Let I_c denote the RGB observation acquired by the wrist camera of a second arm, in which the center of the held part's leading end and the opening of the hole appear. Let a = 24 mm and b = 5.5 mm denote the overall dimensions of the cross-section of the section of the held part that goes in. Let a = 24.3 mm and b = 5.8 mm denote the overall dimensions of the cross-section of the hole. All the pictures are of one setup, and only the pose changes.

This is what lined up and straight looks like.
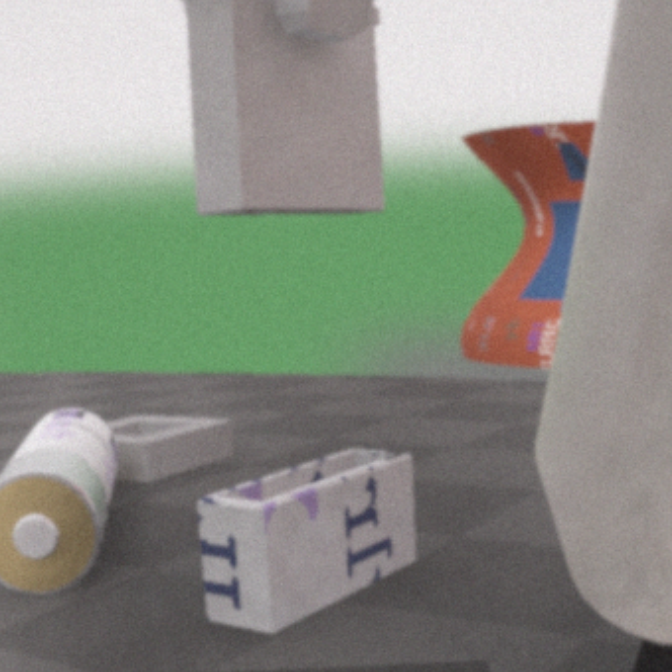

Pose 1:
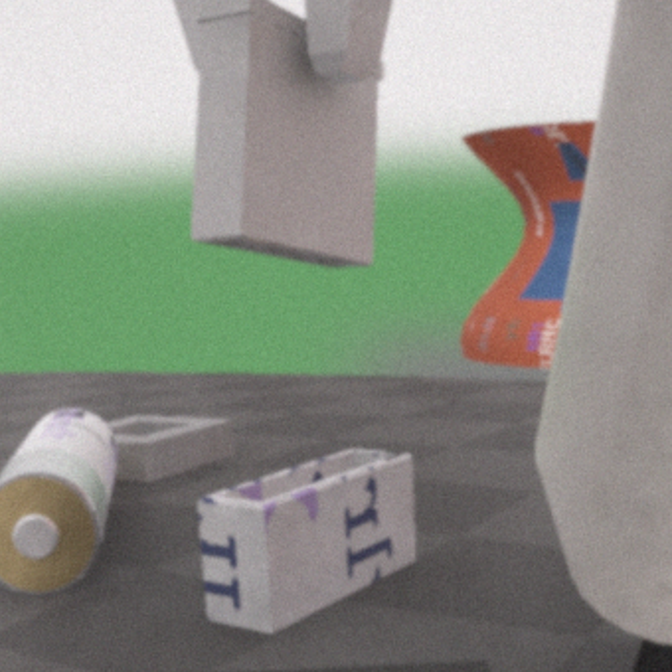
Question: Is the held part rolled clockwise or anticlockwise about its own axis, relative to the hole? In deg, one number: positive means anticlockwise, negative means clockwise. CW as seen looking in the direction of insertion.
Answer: 4
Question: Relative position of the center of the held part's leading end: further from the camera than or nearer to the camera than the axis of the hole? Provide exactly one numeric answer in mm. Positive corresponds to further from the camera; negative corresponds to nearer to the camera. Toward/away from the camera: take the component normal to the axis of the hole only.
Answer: -2.9
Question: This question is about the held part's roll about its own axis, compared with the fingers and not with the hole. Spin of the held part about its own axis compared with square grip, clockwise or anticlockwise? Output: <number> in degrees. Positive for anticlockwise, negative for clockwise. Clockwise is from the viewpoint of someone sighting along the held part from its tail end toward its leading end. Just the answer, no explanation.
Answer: -11
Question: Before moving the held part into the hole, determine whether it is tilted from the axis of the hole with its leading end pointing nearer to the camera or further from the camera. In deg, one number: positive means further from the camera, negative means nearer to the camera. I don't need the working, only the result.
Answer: -7
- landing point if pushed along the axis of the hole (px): [302, 480]

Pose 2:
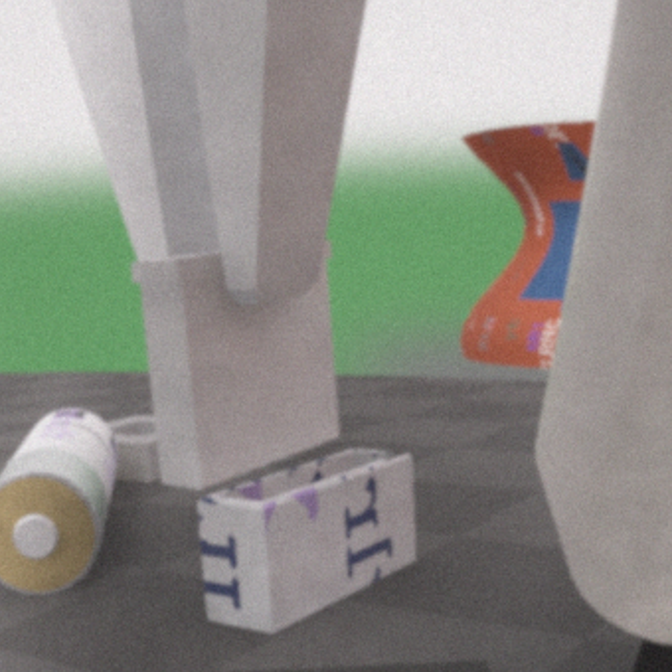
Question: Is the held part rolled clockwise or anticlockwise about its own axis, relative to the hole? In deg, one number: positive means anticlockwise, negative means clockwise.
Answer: 0
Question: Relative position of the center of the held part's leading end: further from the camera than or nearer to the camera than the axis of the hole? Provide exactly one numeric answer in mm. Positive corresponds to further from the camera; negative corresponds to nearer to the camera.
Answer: 5.4
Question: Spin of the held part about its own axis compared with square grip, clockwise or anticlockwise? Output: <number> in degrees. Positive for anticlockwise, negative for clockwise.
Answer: 0
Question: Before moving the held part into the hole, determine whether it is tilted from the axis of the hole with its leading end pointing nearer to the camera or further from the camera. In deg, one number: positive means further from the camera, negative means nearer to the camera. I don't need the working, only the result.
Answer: 2
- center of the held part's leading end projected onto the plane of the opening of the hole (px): [256, 467]

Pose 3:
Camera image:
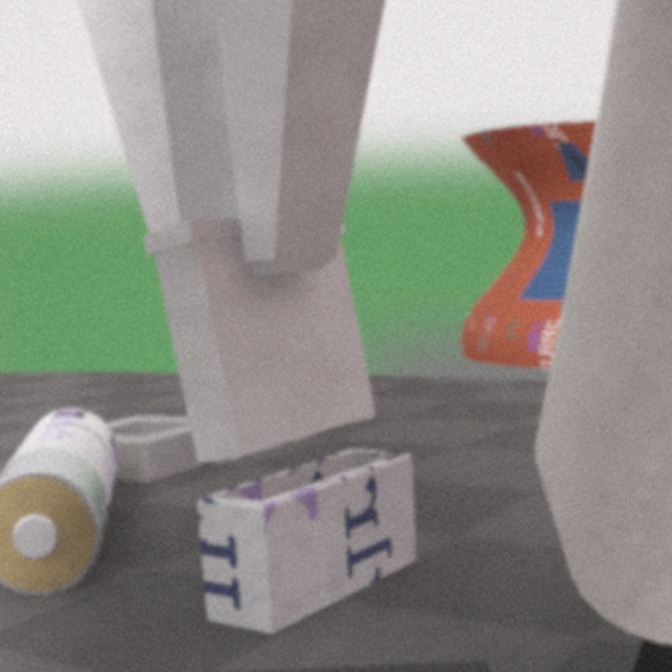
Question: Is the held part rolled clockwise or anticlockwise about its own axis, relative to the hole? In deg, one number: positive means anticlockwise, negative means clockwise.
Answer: 1
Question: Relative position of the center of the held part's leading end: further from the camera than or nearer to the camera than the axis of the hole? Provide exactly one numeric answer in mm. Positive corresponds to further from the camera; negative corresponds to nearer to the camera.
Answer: 1.1
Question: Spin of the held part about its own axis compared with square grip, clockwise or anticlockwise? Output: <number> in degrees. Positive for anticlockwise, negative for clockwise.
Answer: 0
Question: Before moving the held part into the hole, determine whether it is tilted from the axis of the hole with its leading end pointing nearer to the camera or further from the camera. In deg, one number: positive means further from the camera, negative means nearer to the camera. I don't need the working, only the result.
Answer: -5
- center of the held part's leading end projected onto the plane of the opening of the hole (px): [295, 472]

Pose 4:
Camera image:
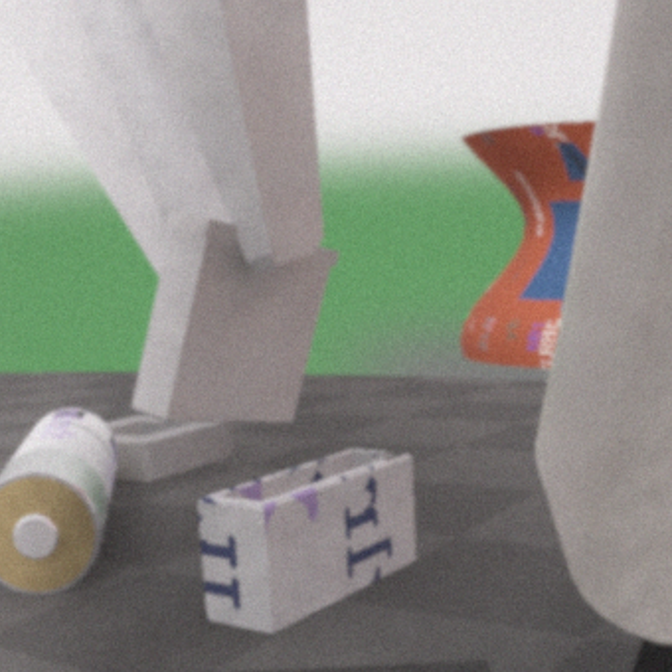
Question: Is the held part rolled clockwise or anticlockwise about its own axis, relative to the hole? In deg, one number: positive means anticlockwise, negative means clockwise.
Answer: 0
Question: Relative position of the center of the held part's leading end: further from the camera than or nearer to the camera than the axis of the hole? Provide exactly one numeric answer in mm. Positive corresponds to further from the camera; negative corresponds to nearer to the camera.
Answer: 19.6
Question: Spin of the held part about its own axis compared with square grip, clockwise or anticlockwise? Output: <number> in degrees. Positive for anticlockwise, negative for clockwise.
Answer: 4
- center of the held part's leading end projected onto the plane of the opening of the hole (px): [218, 447]

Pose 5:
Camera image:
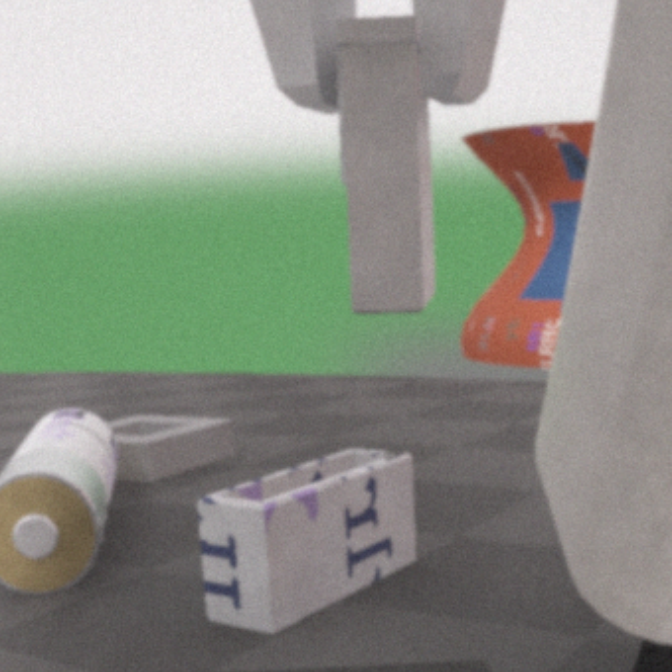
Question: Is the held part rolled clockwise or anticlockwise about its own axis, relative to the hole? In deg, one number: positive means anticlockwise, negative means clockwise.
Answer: 27
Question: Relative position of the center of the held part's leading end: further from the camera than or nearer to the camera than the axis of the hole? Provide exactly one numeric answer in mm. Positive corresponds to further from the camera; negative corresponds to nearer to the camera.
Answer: -14.6
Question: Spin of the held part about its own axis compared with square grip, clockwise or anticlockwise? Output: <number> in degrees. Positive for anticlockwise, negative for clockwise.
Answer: 12
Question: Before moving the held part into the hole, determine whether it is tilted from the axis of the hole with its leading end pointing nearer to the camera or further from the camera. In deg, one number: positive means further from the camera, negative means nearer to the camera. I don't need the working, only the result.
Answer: 1
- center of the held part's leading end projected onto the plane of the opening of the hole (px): [406, 502]

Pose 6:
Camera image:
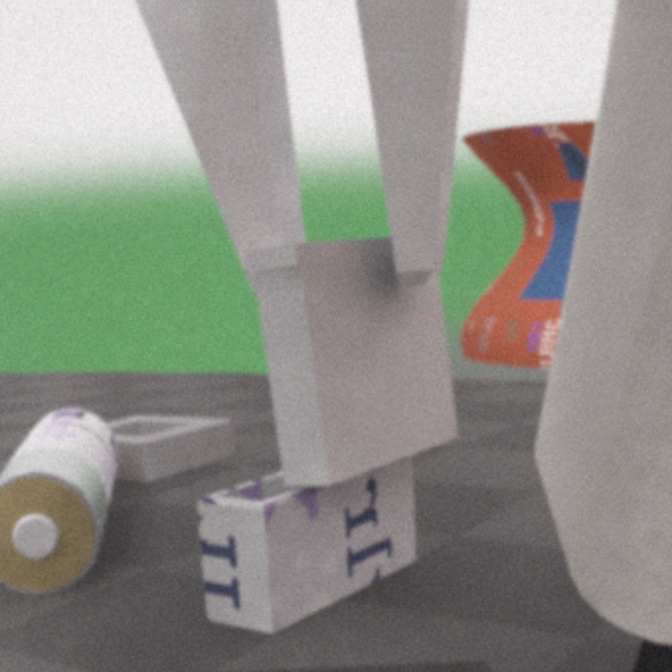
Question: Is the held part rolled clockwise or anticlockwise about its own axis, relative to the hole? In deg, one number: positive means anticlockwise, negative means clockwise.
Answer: -2
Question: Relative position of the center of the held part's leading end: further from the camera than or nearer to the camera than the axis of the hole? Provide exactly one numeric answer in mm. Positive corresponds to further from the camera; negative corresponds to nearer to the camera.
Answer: 0.1
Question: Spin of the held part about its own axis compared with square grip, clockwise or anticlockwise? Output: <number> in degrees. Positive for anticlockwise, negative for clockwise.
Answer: -26
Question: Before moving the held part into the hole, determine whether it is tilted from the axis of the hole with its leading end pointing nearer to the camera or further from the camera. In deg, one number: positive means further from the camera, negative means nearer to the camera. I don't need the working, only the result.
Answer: -2
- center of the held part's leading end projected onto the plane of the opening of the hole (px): [378, 470]

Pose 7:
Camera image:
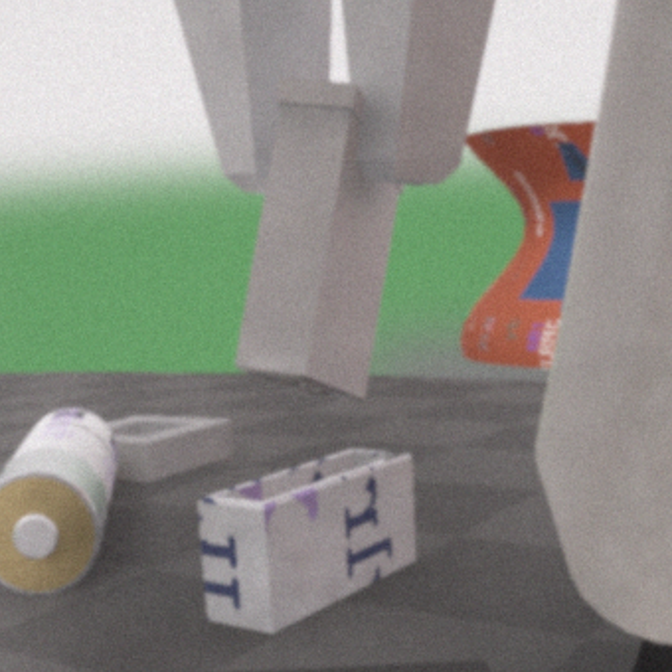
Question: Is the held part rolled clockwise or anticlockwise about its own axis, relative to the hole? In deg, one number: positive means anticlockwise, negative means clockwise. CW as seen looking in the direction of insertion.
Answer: 22
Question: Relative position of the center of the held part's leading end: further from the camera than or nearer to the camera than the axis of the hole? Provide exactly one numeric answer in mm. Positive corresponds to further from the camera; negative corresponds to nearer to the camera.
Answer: -18.1
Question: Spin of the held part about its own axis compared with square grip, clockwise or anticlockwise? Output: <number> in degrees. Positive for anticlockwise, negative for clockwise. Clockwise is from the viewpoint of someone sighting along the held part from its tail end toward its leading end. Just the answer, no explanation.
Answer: 22
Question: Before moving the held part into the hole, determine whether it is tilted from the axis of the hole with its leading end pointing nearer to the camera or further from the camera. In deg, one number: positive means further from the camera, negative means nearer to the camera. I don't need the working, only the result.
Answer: -10
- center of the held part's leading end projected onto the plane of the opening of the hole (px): [314, 515]
